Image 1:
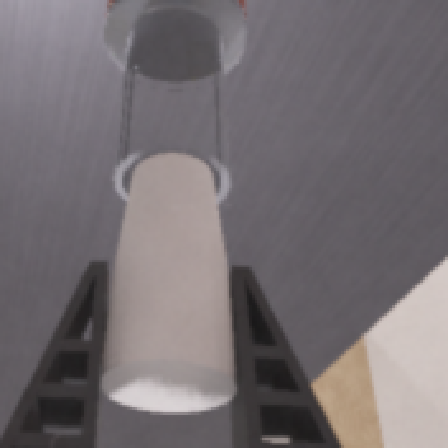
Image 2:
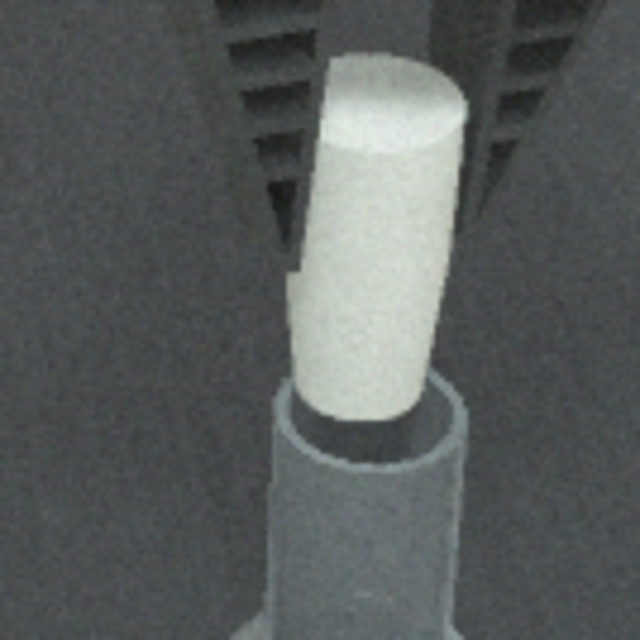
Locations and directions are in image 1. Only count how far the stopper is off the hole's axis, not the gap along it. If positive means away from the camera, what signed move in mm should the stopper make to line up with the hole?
+4.1 mm

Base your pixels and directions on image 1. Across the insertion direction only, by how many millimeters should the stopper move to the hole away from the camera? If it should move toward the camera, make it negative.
+4.1 mm
